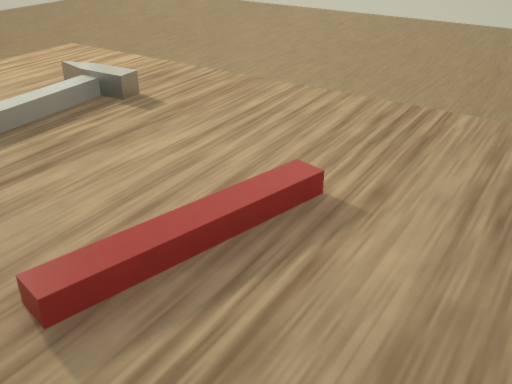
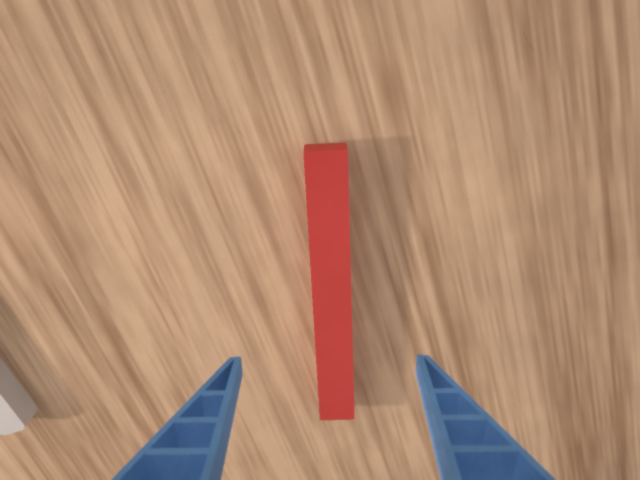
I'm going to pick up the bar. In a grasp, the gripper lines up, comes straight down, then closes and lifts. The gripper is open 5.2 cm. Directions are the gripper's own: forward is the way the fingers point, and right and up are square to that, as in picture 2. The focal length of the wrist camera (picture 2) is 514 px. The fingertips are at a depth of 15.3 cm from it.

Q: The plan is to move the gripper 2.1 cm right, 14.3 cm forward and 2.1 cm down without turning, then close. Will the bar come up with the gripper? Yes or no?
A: No

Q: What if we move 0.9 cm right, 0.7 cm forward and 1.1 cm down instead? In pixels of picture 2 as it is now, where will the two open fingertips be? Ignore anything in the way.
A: (274, 379) and (437, 377)

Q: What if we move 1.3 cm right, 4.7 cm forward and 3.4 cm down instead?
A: (296, 360) and (423, 359)
